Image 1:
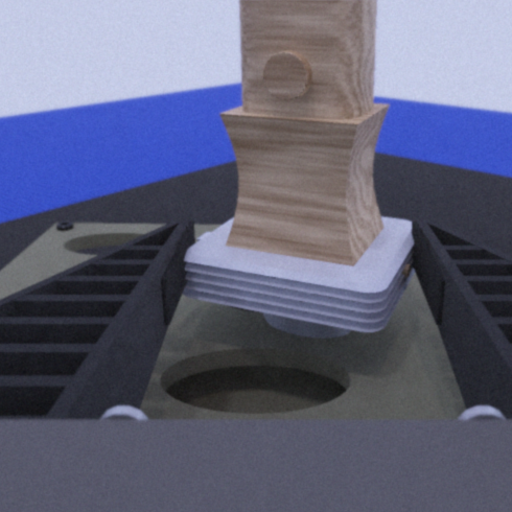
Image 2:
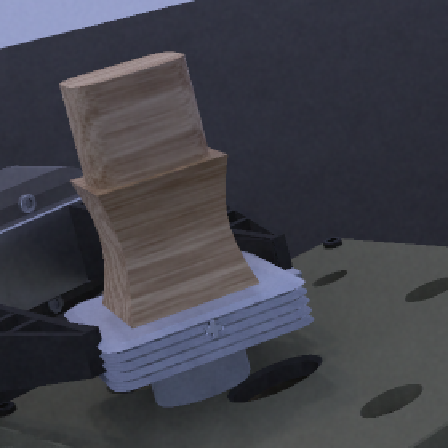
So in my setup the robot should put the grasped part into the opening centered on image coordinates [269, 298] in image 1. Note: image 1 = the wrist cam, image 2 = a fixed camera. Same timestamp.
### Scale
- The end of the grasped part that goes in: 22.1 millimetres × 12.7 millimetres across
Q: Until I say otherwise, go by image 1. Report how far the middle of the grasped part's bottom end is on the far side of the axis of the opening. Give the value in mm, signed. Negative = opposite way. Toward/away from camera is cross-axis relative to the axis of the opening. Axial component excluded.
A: -13
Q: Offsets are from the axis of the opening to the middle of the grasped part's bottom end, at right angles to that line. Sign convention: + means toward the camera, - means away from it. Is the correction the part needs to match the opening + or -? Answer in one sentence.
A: The correction is -.
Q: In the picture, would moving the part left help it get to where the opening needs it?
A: Yes
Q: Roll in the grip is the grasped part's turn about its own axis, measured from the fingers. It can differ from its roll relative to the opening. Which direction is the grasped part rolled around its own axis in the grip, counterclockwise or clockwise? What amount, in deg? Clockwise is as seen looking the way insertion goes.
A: clockwise, 22 degrees
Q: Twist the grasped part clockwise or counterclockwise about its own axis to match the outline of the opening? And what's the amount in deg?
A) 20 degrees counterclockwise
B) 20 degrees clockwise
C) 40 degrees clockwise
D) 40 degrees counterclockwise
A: A
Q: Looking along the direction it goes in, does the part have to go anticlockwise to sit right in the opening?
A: Yes
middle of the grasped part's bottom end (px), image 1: (307, 322)
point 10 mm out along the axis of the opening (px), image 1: (269, 262)
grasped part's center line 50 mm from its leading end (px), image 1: (308, 111)
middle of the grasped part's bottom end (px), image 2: (204, 388)
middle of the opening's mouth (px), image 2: (275, 377)
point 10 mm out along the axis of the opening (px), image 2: (264, 334)
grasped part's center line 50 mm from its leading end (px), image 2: (147, 170)
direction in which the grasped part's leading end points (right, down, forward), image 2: [0.24, 0.96, 0.13]
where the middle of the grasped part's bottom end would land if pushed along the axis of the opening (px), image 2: (204, 389)
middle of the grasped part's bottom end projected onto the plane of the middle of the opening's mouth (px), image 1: (307, 323)
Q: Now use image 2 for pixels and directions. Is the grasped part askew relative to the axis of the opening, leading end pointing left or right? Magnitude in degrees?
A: 0 degrees
